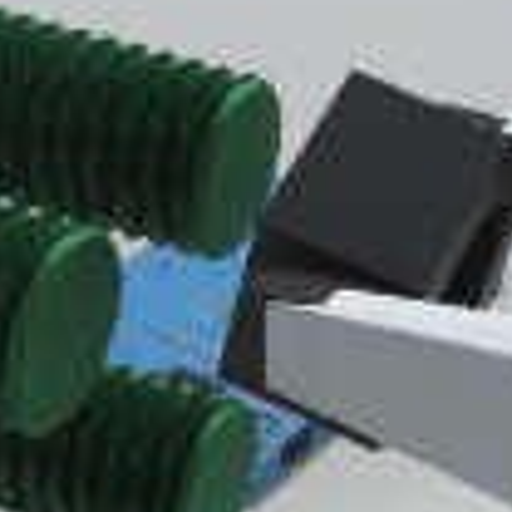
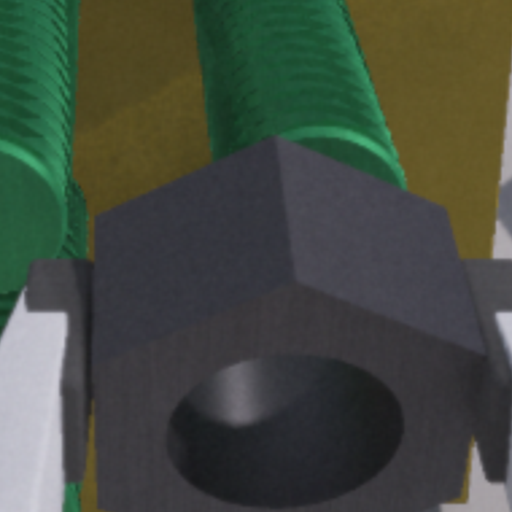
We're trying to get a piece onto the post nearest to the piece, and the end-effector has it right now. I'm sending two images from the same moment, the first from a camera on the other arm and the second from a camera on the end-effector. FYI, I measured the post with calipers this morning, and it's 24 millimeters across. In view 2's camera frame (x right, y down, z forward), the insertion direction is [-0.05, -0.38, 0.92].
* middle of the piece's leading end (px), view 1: (308, 225)
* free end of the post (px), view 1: (243, 171)
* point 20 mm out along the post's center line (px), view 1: (394, 213)
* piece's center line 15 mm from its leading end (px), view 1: (421, 276)
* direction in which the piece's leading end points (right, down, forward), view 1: [-0.90, -0.39, 0.16]
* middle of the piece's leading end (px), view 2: (267, 280)
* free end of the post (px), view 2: (315, 213)
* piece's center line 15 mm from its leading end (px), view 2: (279, 390)
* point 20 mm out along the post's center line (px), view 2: (340, 322)
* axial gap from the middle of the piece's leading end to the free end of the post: 11.9 mm
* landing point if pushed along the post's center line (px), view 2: (256, 218)
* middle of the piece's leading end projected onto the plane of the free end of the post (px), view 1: (217, 199)
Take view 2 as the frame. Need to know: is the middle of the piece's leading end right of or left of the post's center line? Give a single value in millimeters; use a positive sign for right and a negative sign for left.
-7.2
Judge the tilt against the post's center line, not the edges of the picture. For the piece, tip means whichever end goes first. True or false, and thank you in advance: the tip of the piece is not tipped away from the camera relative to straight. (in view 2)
True
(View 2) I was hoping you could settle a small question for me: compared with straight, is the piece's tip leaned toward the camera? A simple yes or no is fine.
Yes
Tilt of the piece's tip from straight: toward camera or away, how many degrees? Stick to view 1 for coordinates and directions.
Toward, 5°
